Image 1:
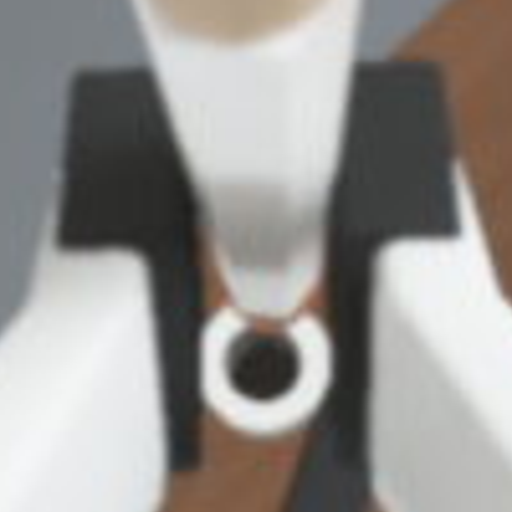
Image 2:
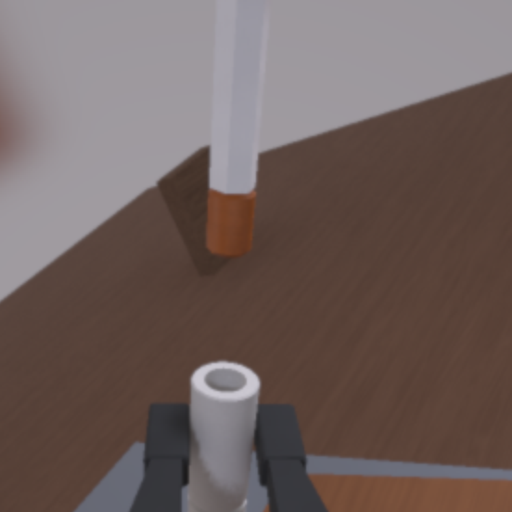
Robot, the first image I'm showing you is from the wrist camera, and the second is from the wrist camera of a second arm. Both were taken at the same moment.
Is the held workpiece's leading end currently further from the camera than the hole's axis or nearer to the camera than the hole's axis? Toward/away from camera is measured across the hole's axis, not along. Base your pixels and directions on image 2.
further

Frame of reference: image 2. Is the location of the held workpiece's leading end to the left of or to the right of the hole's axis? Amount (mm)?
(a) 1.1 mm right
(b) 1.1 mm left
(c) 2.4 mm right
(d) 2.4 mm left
b

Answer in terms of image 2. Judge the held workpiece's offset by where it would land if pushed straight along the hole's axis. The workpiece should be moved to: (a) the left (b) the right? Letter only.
b

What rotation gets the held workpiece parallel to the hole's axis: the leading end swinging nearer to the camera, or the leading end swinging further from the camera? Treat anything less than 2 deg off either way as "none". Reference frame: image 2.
none
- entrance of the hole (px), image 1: (262, 363)
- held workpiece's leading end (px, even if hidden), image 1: (270, 288)
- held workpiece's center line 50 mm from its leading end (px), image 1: (263, 206)
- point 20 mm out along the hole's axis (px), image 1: (259, 349)
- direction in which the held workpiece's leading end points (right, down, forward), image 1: [0.02, 0.10, 0.99]
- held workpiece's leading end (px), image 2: (228, 250)
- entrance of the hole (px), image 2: (225, 379)
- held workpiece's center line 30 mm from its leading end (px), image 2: (239, 71)
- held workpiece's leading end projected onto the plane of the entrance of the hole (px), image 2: (221, 365)
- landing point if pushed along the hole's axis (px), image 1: (273, 313)
